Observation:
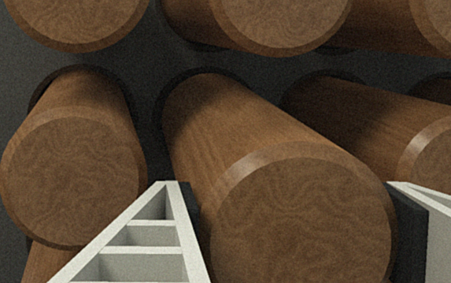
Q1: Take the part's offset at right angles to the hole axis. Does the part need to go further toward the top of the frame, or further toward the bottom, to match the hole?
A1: Further toward the bottom
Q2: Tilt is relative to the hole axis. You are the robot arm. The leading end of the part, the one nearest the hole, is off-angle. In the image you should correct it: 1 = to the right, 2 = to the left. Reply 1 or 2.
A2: 2
